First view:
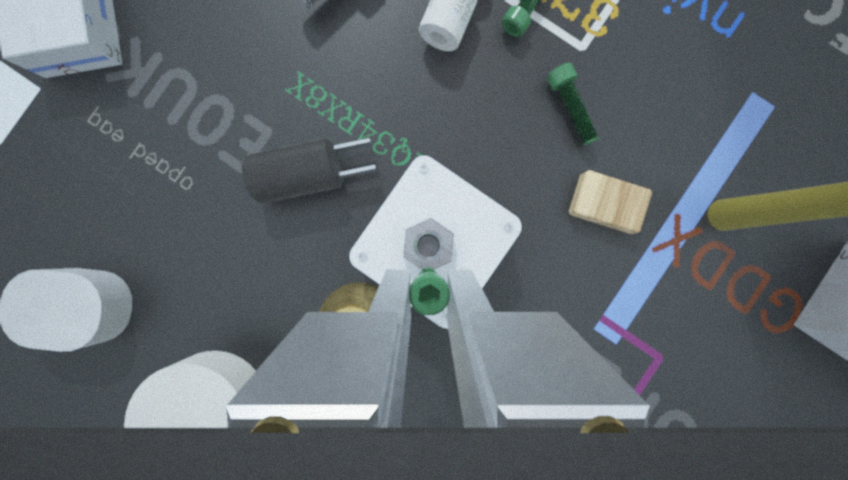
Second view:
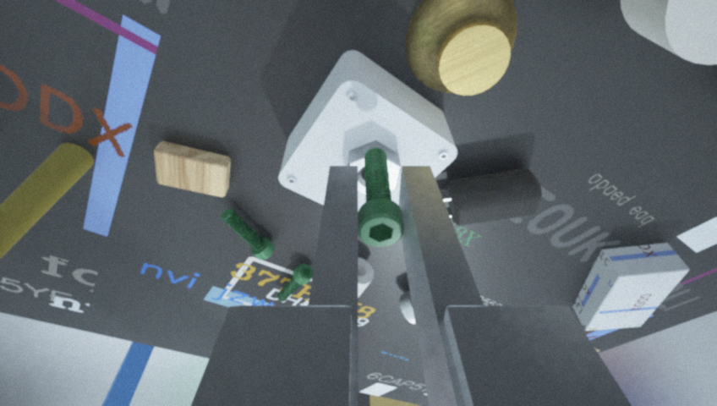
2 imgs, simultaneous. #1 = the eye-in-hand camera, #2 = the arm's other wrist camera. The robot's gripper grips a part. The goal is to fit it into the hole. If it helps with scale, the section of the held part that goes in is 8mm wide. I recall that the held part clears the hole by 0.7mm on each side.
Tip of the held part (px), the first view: (428, 277)
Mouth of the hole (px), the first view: (428, 245)
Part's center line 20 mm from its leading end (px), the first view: (428, 285)
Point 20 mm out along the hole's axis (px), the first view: (428, 244)
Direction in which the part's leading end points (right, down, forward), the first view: [0.00, -0.05, 1.00]
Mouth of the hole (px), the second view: (373, 176)
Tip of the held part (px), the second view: (375, 156)
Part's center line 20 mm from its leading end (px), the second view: (378, 191)
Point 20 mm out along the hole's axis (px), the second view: (375, 213)
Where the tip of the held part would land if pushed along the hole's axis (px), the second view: (374, 149)
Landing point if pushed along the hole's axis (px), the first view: (428, 276)
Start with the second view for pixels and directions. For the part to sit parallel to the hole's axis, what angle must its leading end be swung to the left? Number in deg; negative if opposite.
0
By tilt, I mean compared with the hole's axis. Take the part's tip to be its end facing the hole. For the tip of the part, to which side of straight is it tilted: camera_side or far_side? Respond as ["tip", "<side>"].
["tip", "far_side"]
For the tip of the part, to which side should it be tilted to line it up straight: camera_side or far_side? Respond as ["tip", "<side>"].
["tip", "camera_side"]
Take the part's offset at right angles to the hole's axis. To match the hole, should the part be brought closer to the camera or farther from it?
Farther
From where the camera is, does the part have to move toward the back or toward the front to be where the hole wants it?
back
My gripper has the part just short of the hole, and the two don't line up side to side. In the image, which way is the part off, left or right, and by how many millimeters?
Right, 1 mm
